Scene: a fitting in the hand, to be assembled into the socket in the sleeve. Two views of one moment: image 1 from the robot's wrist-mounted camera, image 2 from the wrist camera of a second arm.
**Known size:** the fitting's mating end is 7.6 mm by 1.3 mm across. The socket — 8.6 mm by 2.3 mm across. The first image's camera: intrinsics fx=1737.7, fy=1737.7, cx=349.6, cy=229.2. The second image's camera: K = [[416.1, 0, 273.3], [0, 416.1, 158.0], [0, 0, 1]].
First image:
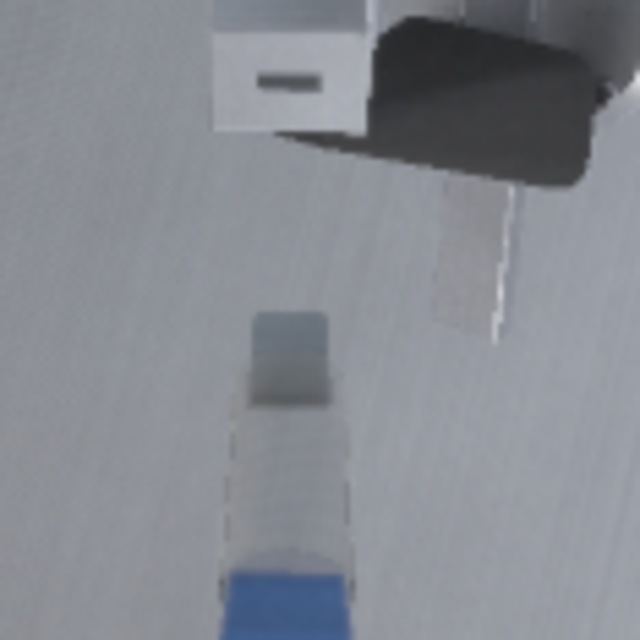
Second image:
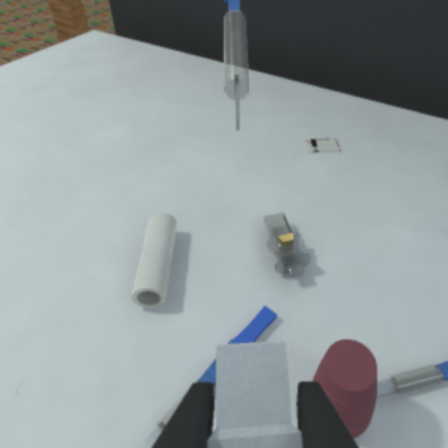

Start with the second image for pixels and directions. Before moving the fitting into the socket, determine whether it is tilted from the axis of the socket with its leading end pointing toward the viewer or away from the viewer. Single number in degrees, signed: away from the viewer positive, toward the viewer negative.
0
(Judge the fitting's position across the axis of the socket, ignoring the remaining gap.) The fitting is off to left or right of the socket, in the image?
Left
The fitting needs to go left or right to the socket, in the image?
Right
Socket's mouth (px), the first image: (289, 82)
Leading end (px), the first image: (290, 315)
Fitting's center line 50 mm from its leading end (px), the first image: (286, 626)
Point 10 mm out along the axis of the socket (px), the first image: (288, 109)
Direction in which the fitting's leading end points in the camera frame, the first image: [-0.02, -0.44, 0.90]
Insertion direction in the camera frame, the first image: [-0.02, -0.44, 0.90]
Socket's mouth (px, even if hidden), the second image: (249, 347)
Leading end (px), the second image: (237, 124)
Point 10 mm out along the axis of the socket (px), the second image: (248, 303)
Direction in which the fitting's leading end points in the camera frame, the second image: [0.07, 0.87, -0.50]
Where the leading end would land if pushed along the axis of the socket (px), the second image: (244, 347)
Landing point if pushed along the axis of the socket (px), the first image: (293, 91)
